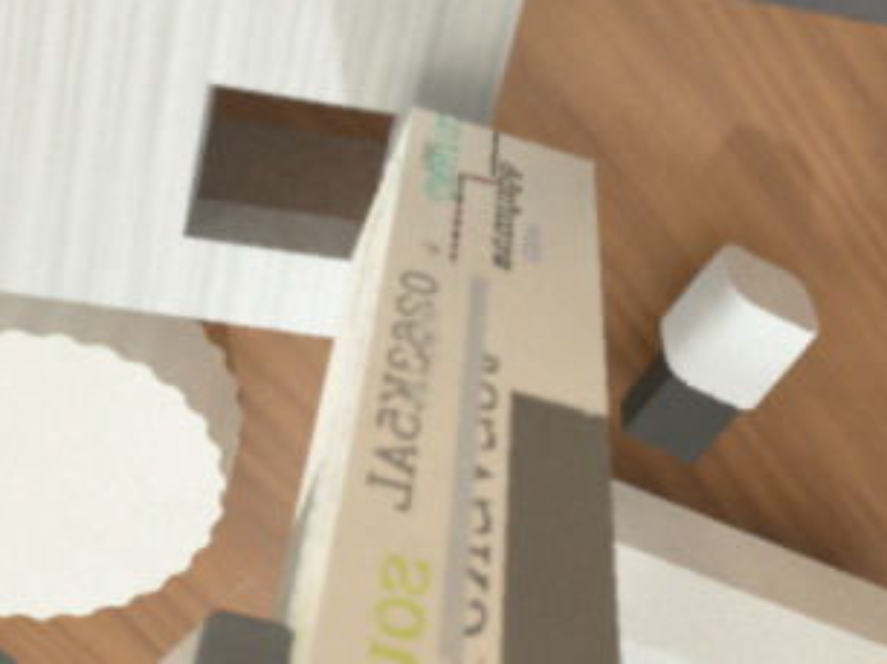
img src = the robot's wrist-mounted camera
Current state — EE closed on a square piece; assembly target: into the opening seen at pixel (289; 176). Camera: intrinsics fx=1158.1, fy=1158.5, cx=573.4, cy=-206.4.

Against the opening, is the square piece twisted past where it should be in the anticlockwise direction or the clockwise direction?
clockwise

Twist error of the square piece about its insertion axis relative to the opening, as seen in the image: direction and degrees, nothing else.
clockwise 7°

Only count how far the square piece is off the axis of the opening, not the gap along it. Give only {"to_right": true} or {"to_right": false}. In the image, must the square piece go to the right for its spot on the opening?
{"to_right": false}

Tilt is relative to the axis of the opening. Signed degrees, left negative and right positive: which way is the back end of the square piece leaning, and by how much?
-3°

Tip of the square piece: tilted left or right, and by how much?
Right by 3°

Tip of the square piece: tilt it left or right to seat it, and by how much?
Left by 3°
